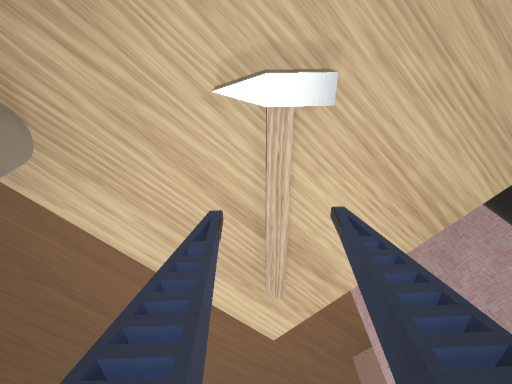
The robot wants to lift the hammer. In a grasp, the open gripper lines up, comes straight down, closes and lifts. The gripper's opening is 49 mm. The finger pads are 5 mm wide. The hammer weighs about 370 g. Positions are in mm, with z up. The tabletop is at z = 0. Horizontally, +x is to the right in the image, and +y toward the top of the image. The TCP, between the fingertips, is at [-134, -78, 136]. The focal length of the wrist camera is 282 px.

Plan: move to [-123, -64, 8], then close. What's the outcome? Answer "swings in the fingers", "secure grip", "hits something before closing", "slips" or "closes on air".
secure grip

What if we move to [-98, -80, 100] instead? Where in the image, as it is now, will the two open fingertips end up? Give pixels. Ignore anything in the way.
[291, 183] and [376, 180]

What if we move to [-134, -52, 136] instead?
[219, 161] and [338, 158]
